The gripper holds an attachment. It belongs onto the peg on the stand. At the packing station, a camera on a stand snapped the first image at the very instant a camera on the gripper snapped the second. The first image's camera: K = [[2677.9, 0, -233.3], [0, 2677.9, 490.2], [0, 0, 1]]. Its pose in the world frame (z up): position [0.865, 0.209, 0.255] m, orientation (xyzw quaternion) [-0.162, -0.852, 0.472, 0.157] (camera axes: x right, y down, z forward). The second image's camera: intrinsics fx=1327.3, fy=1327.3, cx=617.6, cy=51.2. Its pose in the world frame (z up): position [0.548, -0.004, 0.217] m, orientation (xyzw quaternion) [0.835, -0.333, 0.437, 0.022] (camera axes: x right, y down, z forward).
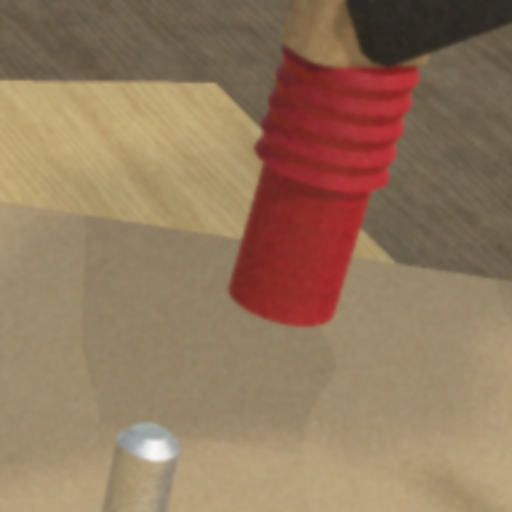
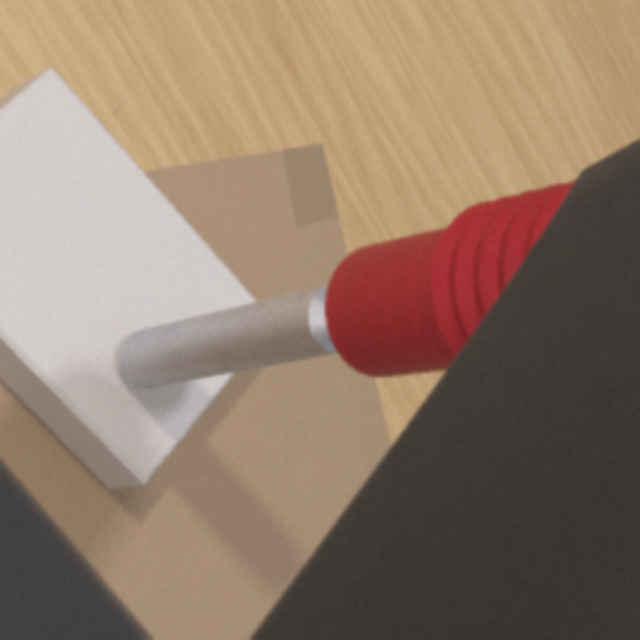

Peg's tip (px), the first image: (151, 431)
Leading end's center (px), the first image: (280, 302)
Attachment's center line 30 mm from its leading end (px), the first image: (336, 109)
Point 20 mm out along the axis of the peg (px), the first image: (177, 312)
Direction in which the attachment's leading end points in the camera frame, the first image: [-0.16, 0.86, 0.49]
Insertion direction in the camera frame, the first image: [-0.12, 0.86, 0.51]
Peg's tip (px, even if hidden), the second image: (345, 316)
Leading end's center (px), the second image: (378, 310)
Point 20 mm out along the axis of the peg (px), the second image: (441, 295)
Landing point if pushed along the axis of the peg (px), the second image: (259, 335)
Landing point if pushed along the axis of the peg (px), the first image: (245, 449)
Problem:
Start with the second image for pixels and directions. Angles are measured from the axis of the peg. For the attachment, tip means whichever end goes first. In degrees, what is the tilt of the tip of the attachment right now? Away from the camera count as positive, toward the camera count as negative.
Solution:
+2.6°
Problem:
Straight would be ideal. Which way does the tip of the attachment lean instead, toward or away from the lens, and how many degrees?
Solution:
Away from the lens, 2.6°
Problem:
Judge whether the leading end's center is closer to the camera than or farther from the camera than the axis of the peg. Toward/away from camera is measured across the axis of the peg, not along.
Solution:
Closer
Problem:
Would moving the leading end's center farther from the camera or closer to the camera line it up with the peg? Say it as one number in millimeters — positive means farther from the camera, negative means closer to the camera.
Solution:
14
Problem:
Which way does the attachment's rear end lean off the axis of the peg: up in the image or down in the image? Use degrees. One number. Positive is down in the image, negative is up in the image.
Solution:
1.3
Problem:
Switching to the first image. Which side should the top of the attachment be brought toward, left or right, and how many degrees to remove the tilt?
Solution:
Left, 2.5°
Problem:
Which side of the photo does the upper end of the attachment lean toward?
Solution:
The right.
